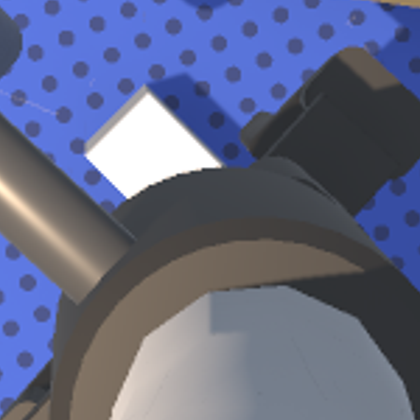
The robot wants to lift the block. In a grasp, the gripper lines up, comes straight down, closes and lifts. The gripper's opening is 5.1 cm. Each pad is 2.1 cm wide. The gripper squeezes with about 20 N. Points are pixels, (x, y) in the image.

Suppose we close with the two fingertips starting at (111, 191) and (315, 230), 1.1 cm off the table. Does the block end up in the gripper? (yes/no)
no
